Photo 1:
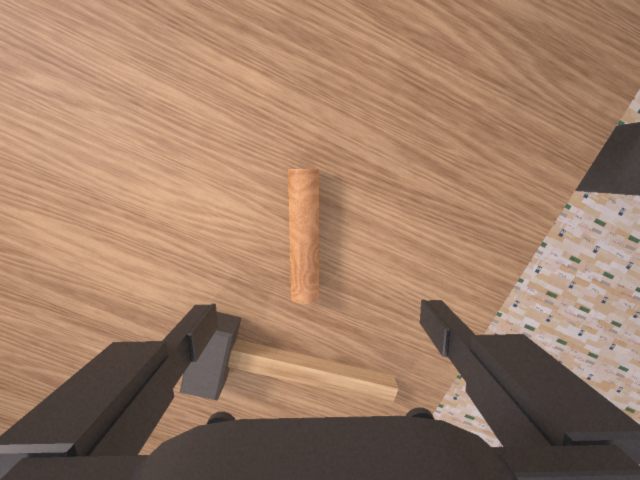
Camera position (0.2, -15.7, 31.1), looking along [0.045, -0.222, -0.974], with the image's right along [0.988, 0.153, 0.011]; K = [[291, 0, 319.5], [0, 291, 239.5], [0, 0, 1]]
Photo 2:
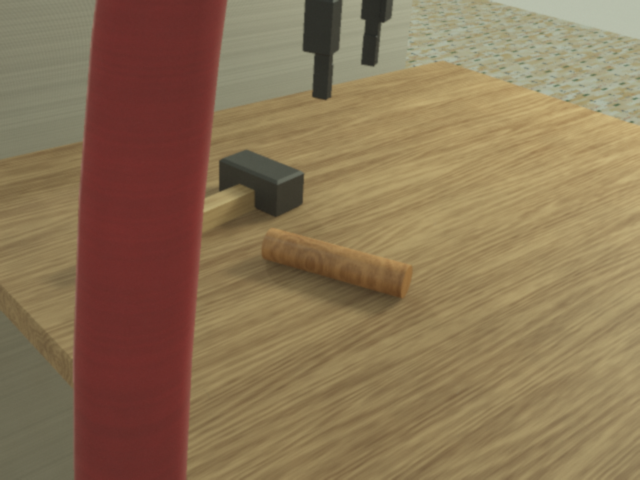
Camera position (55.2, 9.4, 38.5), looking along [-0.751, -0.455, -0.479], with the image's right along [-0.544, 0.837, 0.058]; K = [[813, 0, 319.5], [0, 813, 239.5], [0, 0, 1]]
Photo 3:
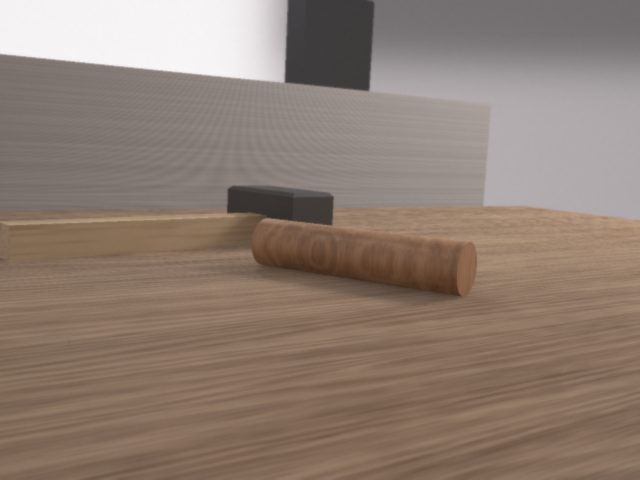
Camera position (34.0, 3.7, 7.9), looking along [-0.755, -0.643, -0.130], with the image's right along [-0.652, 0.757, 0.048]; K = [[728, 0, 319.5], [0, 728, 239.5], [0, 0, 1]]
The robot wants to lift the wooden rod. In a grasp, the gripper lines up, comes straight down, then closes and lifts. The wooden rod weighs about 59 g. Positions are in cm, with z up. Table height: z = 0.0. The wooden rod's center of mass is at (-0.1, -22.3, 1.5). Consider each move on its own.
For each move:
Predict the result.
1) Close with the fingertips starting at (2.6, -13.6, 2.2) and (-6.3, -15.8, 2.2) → The fingers miss it, and close on air.
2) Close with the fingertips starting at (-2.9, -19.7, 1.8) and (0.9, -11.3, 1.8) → A finger catches its edge, and pushes it aside.
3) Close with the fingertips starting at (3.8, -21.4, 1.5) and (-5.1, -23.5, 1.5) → It's held firmly, and lifts cleanly.
